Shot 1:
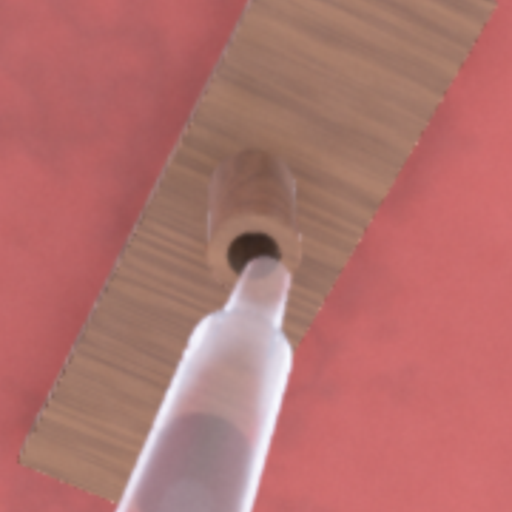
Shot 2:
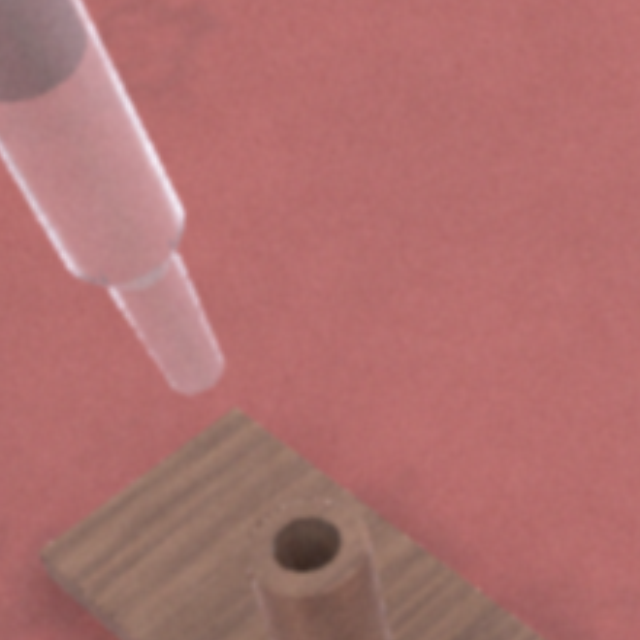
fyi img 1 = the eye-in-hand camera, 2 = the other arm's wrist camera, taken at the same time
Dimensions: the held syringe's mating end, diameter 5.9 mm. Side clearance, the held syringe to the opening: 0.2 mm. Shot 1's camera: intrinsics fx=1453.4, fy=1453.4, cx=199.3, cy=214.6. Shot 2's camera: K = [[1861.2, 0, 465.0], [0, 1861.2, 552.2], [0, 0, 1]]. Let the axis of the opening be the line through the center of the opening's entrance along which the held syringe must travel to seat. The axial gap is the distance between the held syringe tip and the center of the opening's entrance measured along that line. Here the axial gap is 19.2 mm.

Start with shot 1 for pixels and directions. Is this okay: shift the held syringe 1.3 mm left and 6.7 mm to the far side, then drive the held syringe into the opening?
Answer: No. Tilt the held syringe's tail end 9° right and 3° to the far side, pivoting on its tip. Then make that move, and push it straight in.
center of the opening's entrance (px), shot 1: [253, 255]
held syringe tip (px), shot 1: [266, 278]
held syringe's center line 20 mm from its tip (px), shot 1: [234, 370]
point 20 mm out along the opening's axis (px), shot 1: [256, 341]
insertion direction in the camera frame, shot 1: [0.02, -0.41, 0.91]
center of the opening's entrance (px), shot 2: [306, 544]
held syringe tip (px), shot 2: [195, 369]
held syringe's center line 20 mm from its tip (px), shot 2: [108, 207]
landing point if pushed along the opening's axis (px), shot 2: [241, 520]
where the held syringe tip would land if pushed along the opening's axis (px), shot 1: [263, 202]
